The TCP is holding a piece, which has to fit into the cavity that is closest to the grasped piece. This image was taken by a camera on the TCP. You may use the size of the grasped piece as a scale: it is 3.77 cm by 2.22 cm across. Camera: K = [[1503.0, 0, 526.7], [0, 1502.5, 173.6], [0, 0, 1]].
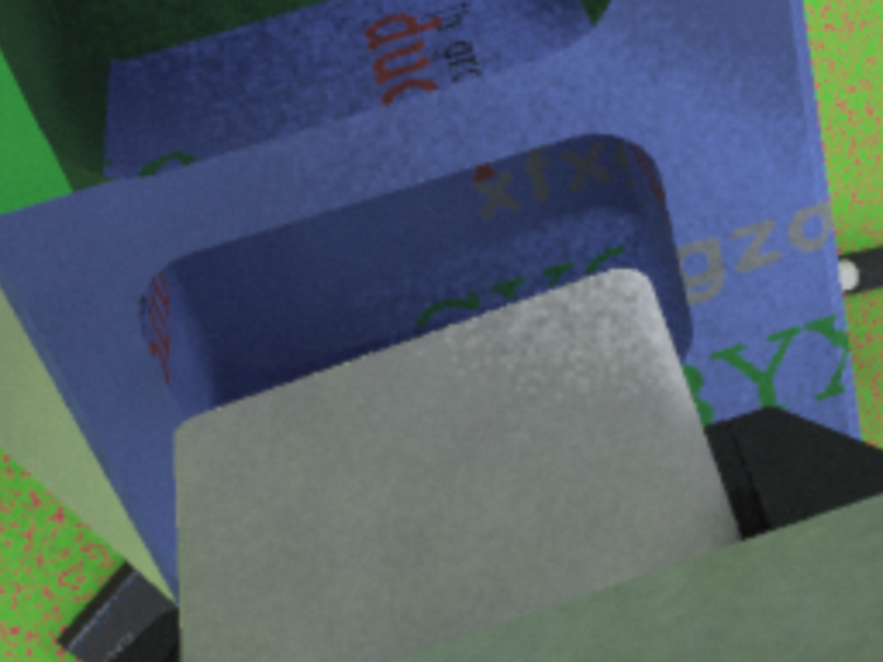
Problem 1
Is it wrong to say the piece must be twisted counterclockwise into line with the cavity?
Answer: Yes

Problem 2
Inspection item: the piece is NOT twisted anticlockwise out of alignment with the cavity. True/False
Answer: False

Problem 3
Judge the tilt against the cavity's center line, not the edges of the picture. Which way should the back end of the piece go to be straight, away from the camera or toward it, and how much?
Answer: Toward the camera, 9 degrees.

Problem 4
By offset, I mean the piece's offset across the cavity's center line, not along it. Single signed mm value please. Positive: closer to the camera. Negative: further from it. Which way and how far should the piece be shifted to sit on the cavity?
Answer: -2.4
